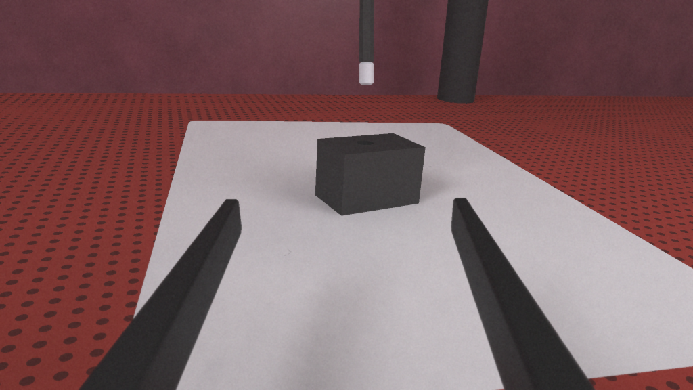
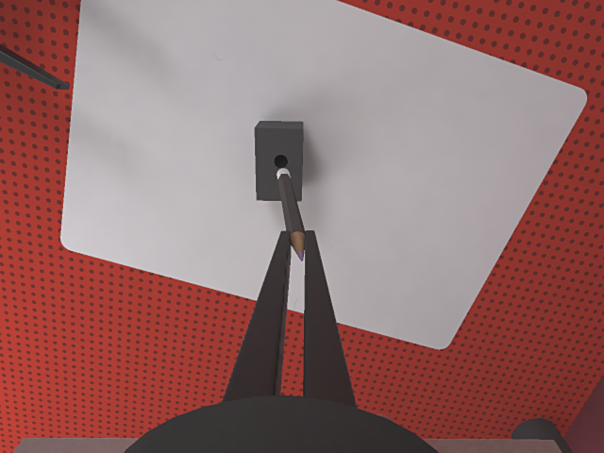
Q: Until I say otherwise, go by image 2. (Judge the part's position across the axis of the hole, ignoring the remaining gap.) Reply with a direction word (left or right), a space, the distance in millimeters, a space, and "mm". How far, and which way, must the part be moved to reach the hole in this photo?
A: left 3.9 mm

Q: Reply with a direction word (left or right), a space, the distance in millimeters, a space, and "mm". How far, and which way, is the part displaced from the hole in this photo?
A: right 3.9 mm

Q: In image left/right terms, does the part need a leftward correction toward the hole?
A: Yes

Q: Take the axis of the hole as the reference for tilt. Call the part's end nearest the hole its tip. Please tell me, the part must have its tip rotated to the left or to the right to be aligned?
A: To the right.

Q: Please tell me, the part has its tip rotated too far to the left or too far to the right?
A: Too far to the left.

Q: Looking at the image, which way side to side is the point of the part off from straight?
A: Left
